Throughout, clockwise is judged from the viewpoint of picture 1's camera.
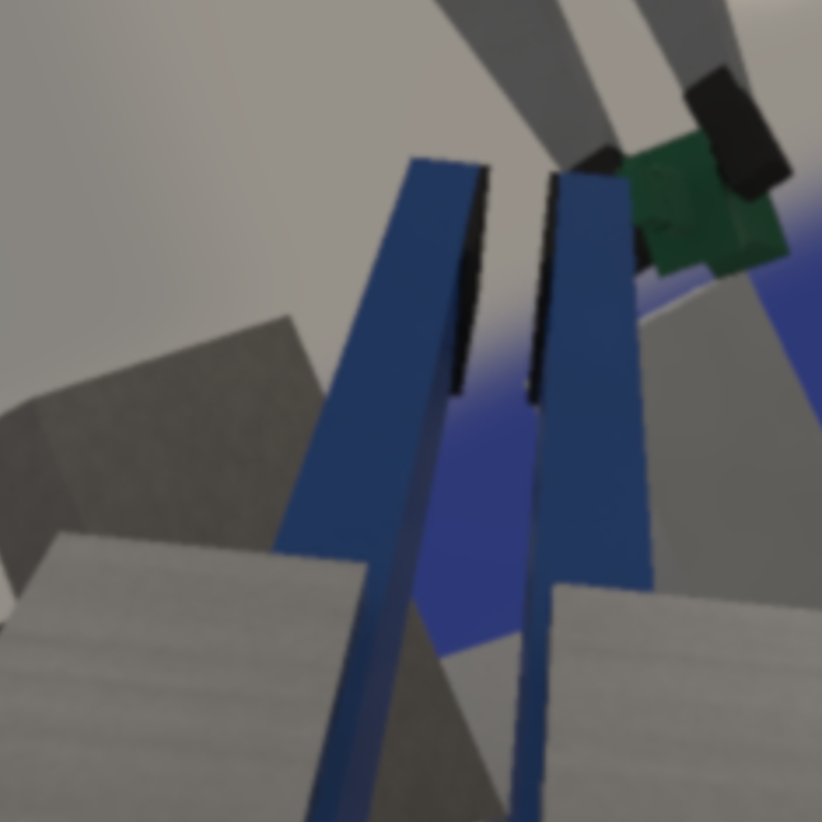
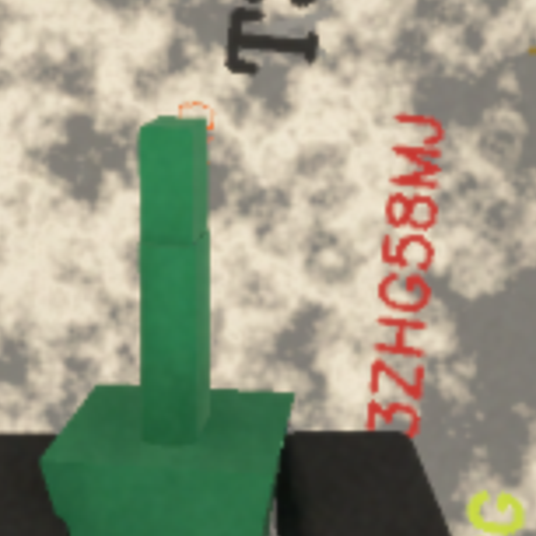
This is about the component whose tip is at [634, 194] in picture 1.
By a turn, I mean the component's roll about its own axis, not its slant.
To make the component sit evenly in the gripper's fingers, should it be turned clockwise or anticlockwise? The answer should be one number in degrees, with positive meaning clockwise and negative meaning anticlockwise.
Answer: -12.5
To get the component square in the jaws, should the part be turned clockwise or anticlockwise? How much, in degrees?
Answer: anticlockwise, 12.5°
